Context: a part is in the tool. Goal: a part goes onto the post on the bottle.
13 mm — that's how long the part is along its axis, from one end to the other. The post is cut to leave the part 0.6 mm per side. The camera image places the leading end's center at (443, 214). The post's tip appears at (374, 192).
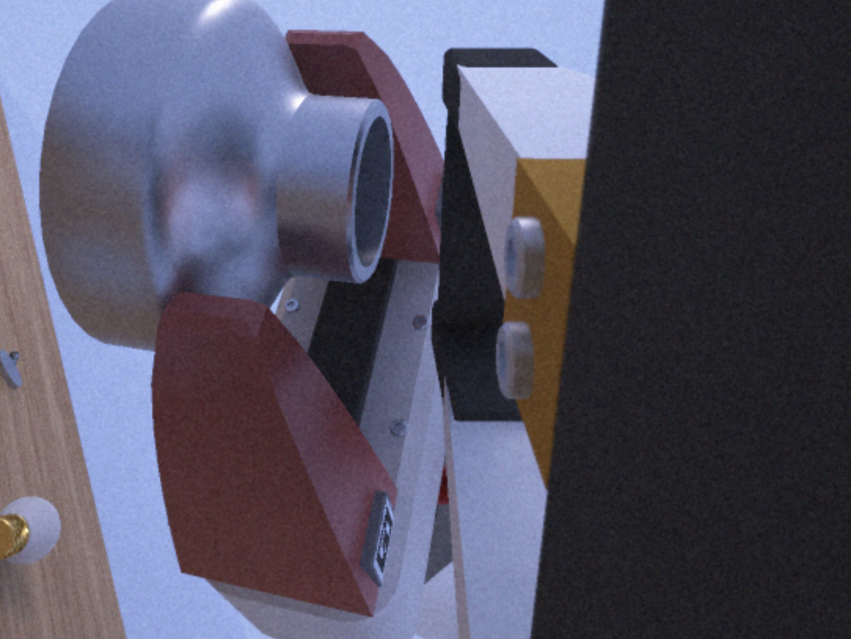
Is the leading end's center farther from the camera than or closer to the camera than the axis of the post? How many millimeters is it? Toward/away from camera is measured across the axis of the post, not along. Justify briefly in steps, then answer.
Leading end at (443, 214), post at (374, 192)
Gap along the axis ≈ 15.0 mm
Pushed straight on, it lands at (372, 207)
Its miss has a component of 0.6 px closer to the camera
Scale that way ≈ 1.04 px/mm
Offset = 0.6 / 1.04 = 0.6 mm
Final answer: closer, 0.6 mm
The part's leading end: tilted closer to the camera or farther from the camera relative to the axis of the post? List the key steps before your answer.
If it were straight, the part would be seen about 83° from end-on
It's seen about 89° from end-on
Its back end leans 89 - 83 = 6° farther from the camera, so its leading end points closer to the camera
Final answer: closer
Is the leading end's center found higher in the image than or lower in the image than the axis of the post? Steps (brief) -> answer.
Leading end at (443, 214), post at (374, 192)
Gap along the axis ≈ 15.0 mm
Pushed straight on, it lands at (372, 207)
Its miss has a component of 15.1 px down in the image
Scale that way ≈ 4.75 px/mm
Offset = 15.1 / 4.75 = 3.2 mm
Final answer: lower
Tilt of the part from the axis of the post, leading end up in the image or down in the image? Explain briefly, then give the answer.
Leading end at (443, 214)
10 mm back along its center line: (493, 216)
If it were straight, that would be at (492, 219)
The difference has a component of 2.6 px up in the image
At about 4.93 px/mm, that's 2.6 / 4.93 = 0.5 mm
Its back end leans asin(0.5 / 10) = 3° that way, so its leading end points down in the image
Final answer: down
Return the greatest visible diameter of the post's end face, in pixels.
177 px
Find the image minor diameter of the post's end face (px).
39 px
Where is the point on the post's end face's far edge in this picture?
(391, 194)
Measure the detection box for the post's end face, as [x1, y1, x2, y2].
[351, 103, 393, 280]
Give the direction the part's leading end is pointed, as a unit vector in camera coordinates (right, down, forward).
[-0.99, -0.05, 0.14]
